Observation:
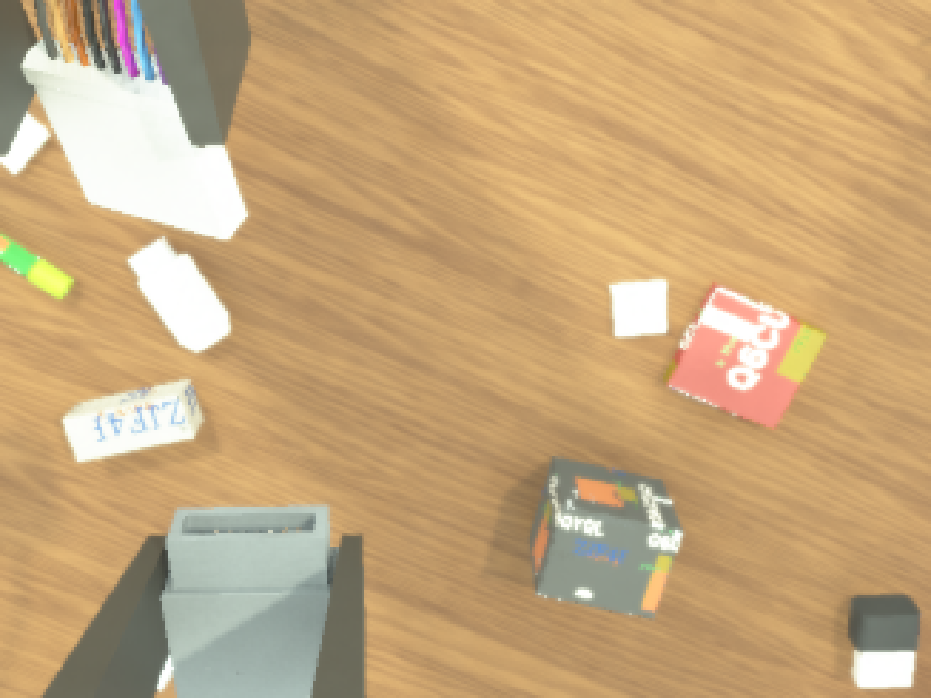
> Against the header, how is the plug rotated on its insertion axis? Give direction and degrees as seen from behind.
Clockwise 28°
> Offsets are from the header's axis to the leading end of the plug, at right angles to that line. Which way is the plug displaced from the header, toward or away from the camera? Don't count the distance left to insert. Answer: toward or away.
toward
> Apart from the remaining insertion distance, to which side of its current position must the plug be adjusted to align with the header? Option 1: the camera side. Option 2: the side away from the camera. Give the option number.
2
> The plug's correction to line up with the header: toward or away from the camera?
Away
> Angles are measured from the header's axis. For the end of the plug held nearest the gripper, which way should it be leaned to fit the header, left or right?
right
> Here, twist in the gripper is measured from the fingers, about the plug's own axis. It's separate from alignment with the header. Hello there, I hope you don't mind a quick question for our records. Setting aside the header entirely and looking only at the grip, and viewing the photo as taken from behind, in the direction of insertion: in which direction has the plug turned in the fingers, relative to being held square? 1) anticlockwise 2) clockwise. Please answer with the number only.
2
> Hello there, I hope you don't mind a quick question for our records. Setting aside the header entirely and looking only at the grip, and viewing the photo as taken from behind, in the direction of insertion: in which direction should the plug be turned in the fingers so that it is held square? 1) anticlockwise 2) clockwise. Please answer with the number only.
1
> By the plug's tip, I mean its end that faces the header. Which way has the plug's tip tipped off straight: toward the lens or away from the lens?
Away from the lens, by 22°.
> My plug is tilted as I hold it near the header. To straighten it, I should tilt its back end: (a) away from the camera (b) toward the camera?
a
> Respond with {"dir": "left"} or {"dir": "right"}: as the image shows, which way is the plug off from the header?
{"dir": "left"}
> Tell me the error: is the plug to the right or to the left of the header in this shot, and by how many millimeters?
To the left, 6 millimeters
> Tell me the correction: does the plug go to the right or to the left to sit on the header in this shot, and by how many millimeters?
To the right, 6 millimeters
